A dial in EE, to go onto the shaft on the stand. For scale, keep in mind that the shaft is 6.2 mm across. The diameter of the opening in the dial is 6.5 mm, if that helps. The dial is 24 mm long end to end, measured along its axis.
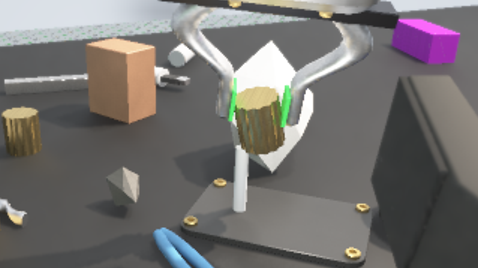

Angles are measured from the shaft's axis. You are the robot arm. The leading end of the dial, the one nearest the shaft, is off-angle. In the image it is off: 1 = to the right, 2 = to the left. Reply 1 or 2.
1

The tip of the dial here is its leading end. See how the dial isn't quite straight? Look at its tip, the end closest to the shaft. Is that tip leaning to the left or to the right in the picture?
Right

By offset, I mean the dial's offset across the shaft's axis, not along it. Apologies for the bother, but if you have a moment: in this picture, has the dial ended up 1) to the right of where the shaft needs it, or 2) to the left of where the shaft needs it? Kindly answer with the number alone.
1

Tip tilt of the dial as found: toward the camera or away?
As found, the tip is tilted 12° away from the camera.

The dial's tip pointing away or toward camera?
away
